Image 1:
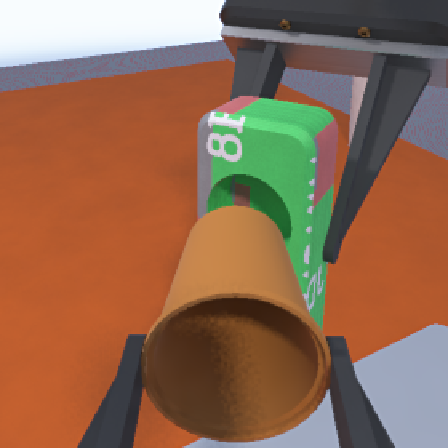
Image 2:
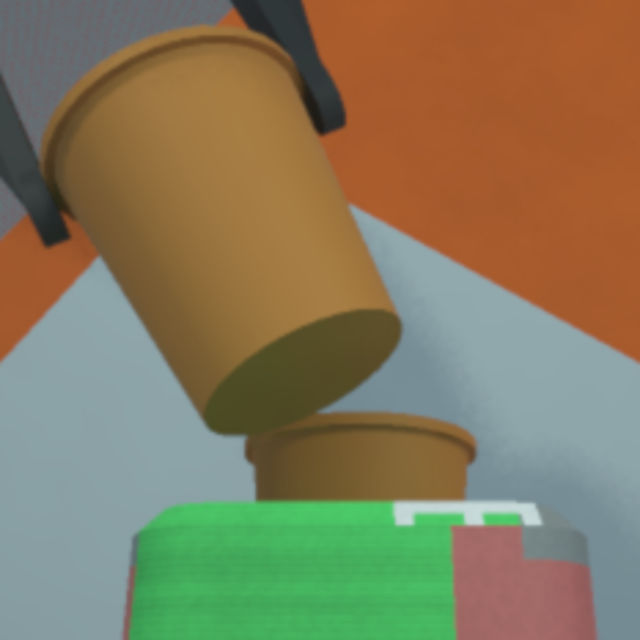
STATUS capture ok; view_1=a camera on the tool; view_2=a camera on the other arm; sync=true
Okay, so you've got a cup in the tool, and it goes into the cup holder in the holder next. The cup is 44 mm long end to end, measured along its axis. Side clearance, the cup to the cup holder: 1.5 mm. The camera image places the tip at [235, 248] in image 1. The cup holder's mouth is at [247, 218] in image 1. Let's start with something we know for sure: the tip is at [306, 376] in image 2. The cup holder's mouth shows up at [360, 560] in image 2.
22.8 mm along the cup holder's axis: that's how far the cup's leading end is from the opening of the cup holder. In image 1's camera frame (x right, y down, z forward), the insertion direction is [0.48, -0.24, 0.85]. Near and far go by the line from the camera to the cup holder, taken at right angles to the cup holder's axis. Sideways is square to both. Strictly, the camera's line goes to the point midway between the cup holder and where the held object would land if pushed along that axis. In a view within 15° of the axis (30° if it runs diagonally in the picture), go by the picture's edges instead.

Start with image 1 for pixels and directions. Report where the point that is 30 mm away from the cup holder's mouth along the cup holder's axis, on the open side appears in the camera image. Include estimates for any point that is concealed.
[202, 263]

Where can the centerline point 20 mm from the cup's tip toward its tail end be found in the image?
[235, 294]

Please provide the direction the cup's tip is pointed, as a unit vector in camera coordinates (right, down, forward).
[0.02, -0.32, 0.95]

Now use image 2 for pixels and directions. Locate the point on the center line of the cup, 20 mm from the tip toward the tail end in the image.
[243, 258]

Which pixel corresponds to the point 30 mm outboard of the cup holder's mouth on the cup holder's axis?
[360, 334]

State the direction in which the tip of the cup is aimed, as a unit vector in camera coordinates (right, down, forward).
[0.46, 0.78, -0.43]

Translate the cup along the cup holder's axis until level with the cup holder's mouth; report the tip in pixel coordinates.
[301, 556]

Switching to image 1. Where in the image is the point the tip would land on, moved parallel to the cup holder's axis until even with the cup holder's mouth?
[267, 215]

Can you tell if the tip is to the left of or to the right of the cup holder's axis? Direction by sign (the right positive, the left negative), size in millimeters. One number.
4

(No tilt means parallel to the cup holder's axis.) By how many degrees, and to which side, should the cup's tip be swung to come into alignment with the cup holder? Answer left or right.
23.5 degrees, right

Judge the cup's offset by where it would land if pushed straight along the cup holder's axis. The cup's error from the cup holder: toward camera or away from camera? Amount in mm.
Toward camera, 7 mm.

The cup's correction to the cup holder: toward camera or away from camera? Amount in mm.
Away from camera, 7 mm.
